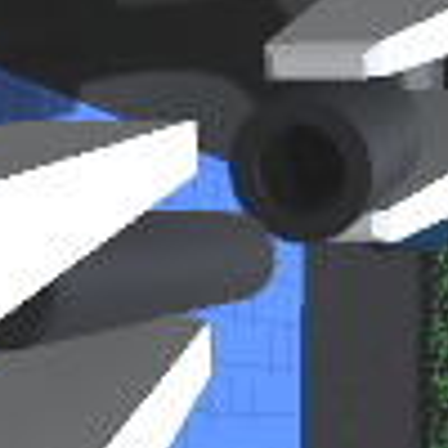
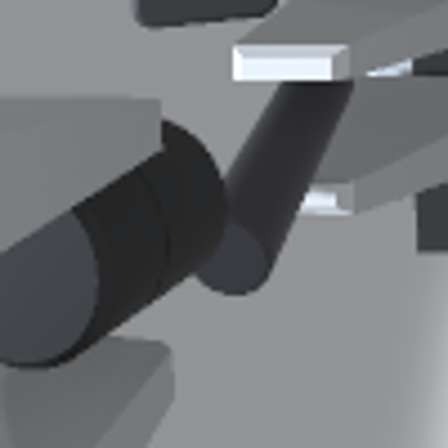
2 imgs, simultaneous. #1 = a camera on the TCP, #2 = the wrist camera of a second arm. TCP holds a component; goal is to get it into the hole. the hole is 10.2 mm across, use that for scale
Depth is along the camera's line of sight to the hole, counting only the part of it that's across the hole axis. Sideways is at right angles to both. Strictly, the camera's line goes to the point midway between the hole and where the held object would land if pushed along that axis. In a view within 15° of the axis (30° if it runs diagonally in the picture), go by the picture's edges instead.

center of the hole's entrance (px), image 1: (298,170)
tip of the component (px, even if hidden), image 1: (234,256)
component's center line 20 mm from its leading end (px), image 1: (172,262)
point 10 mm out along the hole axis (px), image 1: (269,189)
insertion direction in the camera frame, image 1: [0.36, -0.13, 0.92]
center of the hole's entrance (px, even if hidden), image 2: (146,200)
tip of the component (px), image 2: (226,258)
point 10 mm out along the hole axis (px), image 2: (184,181)
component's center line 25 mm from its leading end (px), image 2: (277,162)
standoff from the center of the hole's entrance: 8.7 mm
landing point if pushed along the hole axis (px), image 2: (196,280)
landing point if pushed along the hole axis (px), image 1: (261,236)
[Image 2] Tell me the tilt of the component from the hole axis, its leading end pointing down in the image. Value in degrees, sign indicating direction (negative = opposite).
+14
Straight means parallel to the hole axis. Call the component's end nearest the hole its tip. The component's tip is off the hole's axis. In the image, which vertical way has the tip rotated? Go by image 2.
Down
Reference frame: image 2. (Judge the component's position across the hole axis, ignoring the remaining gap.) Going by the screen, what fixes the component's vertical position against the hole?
Bring it higher
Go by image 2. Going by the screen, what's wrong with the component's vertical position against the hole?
It's low
